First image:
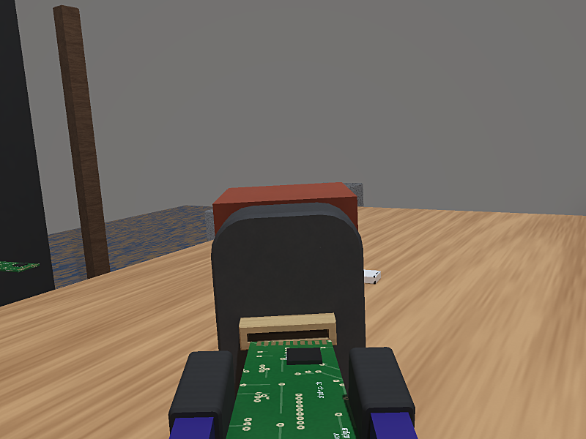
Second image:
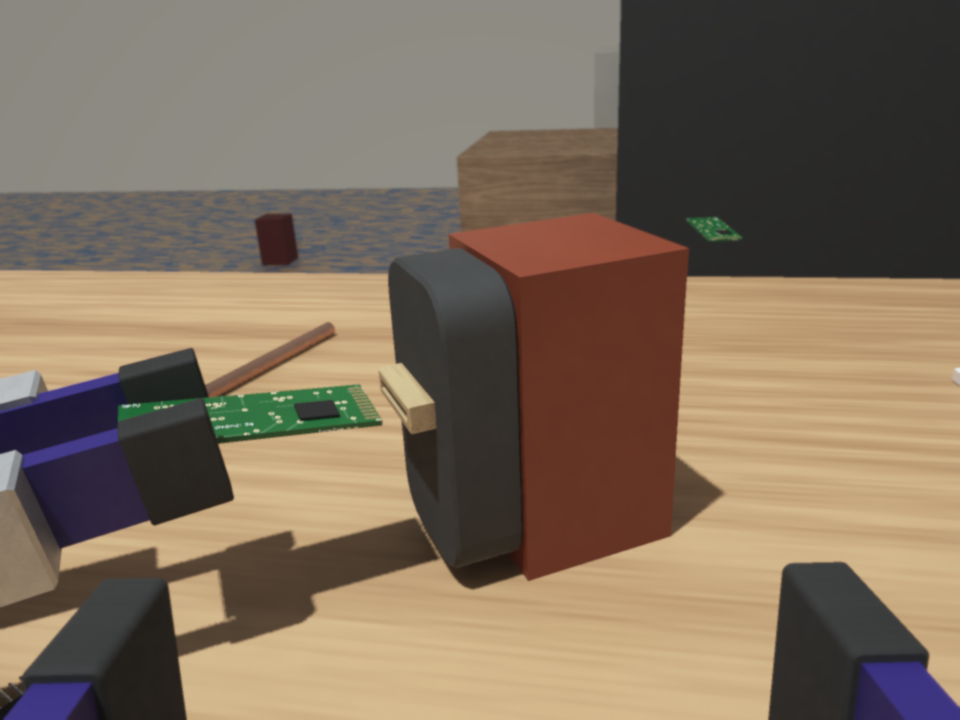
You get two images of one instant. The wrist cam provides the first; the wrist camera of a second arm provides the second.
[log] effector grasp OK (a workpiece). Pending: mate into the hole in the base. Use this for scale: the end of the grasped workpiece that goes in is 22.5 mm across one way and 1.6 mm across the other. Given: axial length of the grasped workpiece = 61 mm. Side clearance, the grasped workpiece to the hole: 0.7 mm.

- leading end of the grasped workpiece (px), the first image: (290, 343)
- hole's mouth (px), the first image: (288, 336)
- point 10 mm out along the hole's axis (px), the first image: (288, 351)
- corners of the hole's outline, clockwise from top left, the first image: (246, 333), (328, 329), (329, 338), (247, 343)
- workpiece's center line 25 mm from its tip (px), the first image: (291, 376)
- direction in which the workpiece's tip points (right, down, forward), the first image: [-0.01, -0.05, 1.00]
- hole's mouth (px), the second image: (393, 399)
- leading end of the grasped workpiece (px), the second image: (370, 403)
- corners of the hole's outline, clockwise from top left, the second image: (380, 377), (406, 412), (407, 423), (381, 387)
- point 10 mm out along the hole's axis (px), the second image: (356, 407)
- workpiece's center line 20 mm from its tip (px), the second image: (294, 411)
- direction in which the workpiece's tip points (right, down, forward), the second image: [0.92, -0.08, 0.38]
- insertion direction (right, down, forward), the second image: [0.92, -0.19, 0.33]
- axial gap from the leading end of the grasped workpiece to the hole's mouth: 6.4 mm
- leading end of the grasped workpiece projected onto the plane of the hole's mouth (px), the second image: (394, 398)
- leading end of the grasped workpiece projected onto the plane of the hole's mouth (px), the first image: (290, 334)
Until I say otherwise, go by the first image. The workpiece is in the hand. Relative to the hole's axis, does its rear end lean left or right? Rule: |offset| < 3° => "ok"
ok
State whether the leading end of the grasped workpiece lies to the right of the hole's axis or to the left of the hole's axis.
right
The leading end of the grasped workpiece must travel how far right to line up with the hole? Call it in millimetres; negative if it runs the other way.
-0.7
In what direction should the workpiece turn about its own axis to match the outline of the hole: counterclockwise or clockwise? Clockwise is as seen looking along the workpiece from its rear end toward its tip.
counterclockwise
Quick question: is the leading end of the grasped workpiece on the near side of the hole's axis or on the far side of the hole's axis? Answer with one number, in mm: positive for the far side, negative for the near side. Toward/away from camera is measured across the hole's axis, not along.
-0.5
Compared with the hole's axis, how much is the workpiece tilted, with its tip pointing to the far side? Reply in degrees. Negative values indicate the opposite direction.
+7.1
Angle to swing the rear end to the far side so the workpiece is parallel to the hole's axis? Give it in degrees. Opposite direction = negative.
+7.1
